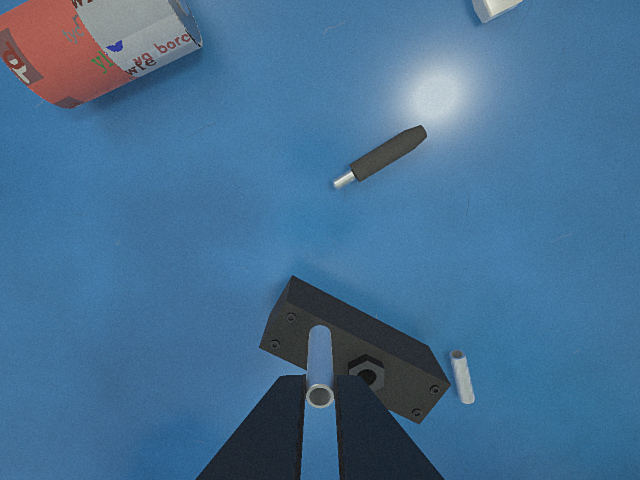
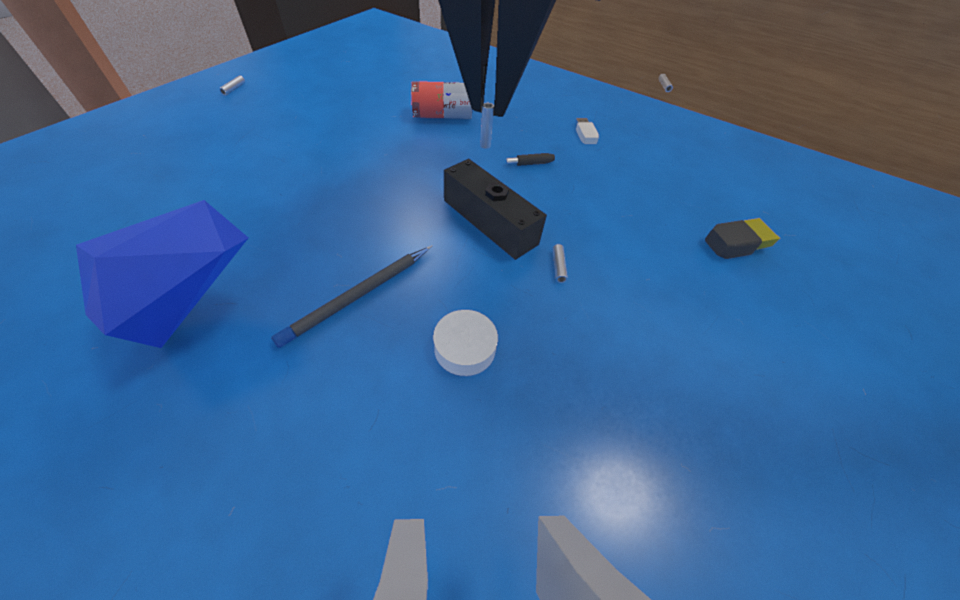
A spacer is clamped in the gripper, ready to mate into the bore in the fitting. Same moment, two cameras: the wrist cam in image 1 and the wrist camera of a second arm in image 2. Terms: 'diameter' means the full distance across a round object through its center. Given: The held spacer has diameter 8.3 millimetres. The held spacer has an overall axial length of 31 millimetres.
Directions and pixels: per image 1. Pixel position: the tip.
(320, 334)
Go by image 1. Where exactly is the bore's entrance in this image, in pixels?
(366, 378)
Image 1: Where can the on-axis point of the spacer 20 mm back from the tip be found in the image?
(320, 370)
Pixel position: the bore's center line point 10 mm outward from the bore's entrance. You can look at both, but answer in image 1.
(370, 395)
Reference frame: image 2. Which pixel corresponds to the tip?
(485, 145)
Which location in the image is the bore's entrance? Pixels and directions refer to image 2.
(497, 188)
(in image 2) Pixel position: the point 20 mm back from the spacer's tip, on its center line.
(487, 120)
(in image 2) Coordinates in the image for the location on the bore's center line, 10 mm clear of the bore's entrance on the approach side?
(498, 177)
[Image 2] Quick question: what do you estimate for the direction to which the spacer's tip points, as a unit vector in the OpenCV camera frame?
[-0.05, 0.60, 0.80]
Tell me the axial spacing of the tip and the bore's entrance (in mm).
13
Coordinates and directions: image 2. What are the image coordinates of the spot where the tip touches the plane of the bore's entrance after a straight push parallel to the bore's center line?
(484, 160)
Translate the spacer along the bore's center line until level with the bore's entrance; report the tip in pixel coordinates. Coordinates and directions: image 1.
(320, 317)
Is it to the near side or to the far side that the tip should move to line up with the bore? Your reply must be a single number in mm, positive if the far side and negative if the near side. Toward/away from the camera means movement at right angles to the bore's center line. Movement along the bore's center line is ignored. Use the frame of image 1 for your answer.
32
